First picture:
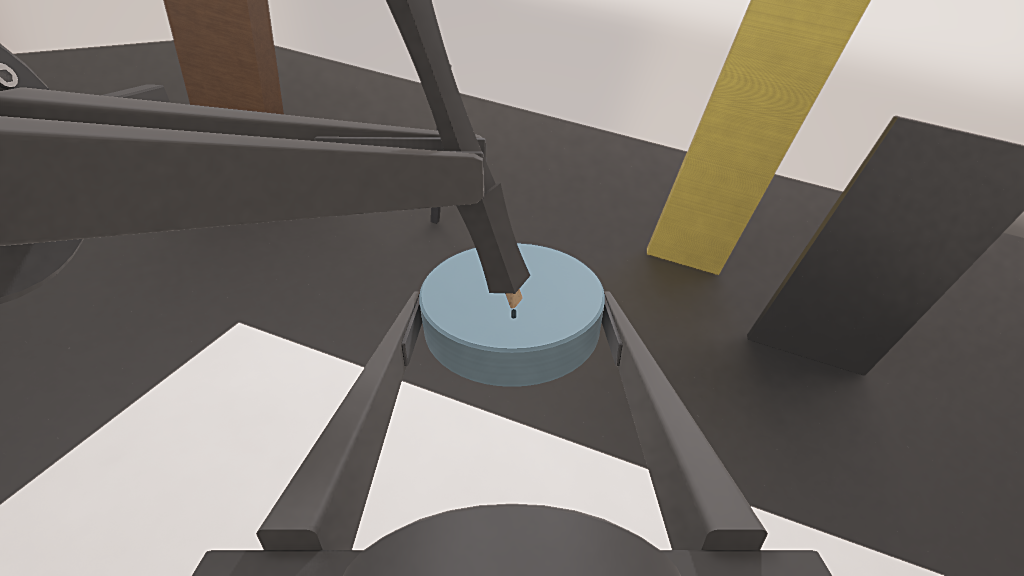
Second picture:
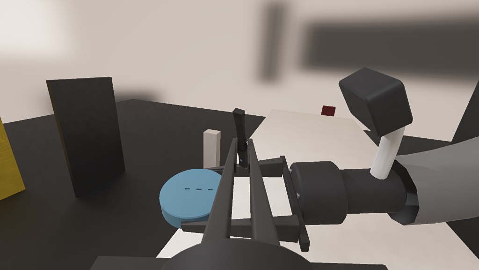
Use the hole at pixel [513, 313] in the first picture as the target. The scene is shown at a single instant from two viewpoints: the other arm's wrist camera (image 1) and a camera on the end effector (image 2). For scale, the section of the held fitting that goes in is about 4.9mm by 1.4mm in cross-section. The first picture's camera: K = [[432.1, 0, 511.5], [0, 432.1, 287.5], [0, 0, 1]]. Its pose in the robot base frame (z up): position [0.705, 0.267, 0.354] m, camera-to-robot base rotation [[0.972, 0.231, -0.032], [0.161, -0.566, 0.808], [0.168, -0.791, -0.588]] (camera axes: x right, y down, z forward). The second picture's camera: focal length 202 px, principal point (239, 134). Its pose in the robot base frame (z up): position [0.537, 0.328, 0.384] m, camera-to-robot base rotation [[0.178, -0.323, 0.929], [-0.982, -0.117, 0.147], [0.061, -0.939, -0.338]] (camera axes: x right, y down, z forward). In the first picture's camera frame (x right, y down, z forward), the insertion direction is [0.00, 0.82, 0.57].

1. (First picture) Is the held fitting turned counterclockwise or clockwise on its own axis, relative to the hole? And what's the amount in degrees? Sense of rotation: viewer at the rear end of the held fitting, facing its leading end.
29 degrees clockwise

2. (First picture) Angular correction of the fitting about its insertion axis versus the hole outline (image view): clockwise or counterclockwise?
counterclockwise

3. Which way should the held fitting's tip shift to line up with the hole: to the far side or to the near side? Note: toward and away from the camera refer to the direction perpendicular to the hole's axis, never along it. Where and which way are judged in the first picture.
Far side

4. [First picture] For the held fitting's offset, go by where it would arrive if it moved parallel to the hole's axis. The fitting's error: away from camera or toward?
Toward the camera.

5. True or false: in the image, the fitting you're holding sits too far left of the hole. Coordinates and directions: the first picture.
False

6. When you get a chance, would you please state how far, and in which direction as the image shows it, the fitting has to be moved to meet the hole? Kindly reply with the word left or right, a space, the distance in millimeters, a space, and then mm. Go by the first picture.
left 0.8 mm

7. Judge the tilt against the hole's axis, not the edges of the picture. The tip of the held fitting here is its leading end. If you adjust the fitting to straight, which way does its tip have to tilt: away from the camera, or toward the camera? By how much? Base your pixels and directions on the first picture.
Away from the camera, 6 degrees

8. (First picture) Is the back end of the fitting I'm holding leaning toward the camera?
No.

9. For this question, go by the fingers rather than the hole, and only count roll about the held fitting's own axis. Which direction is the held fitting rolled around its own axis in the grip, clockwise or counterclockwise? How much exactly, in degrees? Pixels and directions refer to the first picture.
28 degrees clockwise

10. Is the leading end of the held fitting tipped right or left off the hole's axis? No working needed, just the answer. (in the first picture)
Right

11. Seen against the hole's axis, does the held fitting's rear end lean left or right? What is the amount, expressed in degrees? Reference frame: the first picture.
17 degrees left
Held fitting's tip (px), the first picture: (516, 303)
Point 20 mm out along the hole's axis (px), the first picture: (513, 263)
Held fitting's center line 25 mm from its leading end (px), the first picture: (482, 205)
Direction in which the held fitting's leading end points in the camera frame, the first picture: [0.30, 0.84, 0.46]
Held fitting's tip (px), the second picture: (244, 167)
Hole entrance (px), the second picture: (210, 189)
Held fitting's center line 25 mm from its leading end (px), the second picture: (242, 150)
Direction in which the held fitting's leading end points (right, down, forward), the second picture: [0.08, 0.69, 0.72]
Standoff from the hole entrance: 29.6 mm
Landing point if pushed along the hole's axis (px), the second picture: (243, 190)
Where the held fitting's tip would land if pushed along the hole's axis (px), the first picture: (516, 388)
